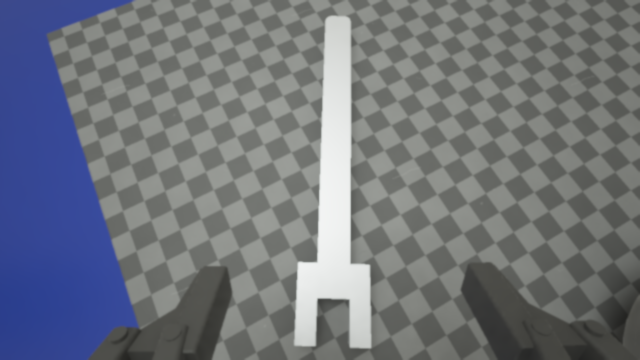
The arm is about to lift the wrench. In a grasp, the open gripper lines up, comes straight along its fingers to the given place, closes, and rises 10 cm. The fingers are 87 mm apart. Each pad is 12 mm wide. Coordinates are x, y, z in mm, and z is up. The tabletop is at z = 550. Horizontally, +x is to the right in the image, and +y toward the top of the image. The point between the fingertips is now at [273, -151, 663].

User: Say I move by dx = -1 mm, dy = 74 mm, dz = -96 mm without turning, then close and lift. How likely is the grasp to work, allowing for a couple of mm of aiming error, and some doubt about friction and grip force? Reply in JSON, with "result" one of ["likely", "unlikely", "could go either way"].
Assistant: {"result": "could go either way"}

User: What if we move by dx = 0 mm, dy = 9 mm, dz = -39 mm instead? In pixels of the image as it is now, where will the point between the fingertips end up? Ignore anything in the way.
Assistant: [340, 258]

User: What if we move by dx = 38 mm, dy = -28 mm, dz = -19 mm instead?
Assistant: [437, 348]

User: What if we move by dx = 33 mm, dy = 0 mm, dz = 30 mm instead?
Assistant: [476, 280]

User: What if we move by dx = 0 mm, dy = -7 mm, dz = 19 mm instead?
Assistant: [353, 305]

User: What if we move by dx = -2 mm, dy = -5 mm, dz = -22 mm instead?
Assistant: [337, 288]

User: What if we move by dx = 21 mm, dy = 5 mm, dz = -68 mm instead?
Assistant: [372, 267]

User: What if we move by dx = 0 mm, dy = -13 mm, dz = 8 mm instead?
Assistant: [350, 319]
